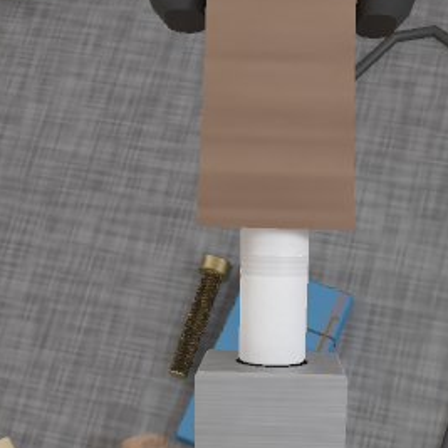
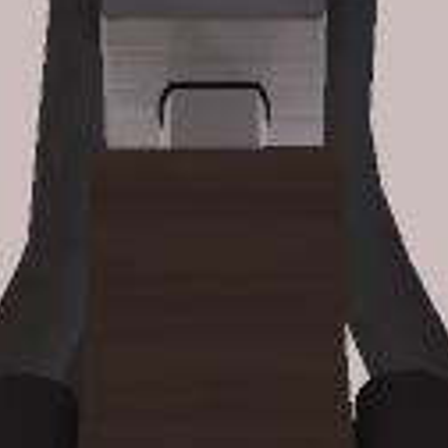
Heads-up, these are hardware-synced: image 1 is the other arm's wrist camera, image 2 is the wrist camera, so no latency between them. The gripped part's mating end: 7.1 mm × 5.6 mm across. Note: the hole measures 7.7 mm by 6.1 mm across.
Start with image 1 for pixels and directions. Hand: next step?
It's lined up and straight, so slide it straight in.
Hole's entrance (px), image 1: [271, 361]
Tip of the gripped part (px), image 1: [271, 359]
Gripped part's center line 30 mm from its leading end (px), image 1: [279, 64]
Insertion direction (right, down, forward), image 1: [-0.03, 0.97, 0.23]
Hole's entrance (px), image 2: [214, 112]
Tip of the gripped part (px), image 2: [214, 113]
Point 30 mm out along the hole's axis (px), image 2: [216, 382]
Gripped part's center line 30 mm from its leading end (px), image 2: [216, 384]
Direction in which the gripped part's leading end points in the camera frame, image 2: [-0.03, -0.54, 0.84]
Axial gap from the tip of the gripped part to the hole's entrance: 0.1 mm
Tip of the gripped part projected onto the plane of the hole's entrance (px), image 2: [214, 112]
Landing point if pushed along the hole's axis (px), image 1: [271, 361]
